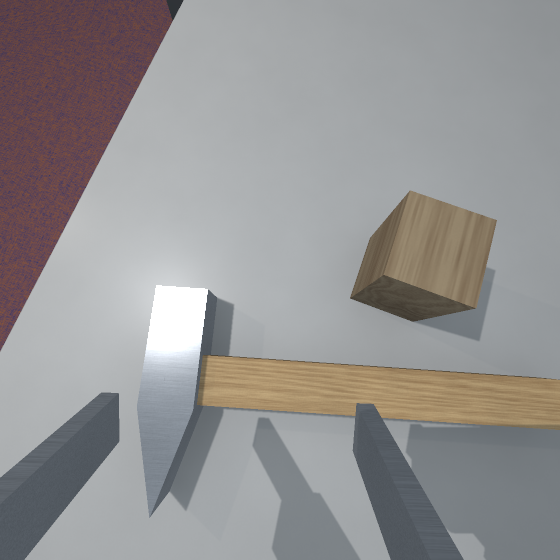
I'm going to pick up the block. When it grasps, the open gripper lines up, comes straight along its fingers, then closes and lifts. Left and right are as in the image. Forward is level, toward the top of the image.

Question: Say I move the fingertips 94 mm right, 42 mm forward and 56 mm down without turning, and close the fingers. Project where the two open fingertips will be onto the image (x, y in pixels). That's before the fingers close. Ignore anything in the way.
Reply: (372, 303) and (507, 309)

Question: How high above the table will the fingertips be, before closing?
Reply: 38 mm

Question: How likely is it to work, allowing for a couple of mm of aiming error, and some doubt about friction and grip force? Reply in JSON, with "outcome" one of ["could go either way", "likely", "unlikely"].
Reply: {"outcome": "unlikely"}

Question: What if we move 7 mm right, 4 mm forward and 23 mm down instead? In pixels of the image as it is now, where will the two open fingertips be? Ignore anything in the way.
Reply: (172, 390) and (357, 398)
